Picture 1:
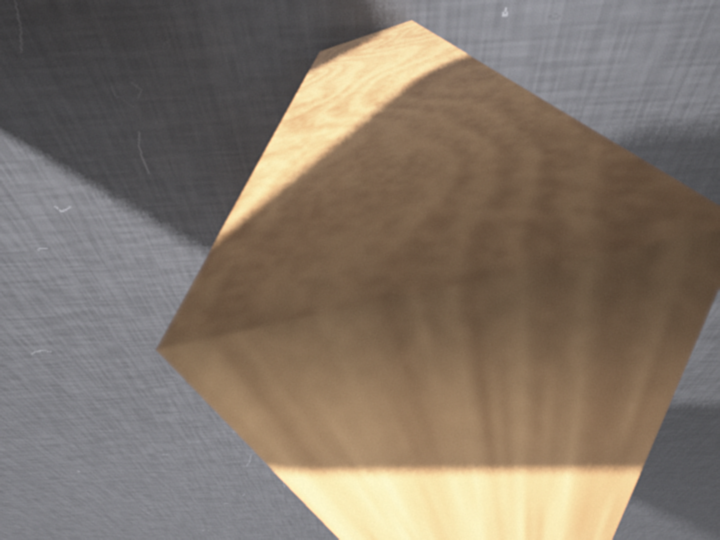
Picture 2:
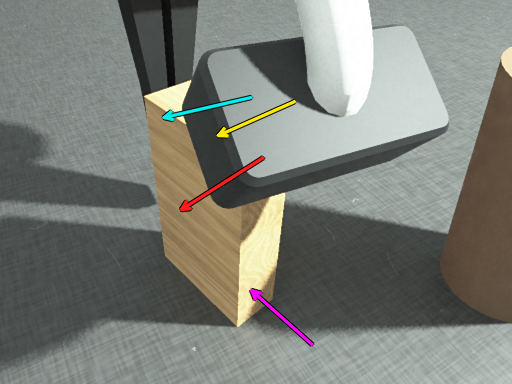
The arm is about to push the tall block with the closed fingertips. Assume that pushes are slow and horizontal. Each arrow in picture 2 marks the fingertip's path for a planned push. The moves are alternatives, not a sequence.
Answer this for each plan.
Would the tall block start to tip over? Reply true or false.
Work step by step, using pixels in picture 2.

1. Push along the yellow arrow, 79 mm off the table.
Center of mass: (215, 209)
Path: (294, 101) to (218, 135)
The push is 79 mm up, and the edge of the base is 11 mm past the center of mass.
Tipping takes table friction over about 0.1, and most tables have more.
Answer: true

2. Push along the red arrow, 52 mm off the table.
Center of mass: (215, 209)
Path: (262, 157) to (181, 209)
The push is 52 mm up, and the edge of the base is 10 mm past the center of mass.
Tipping takes table friction over about 0.2, and most tables have more.
Answer: true
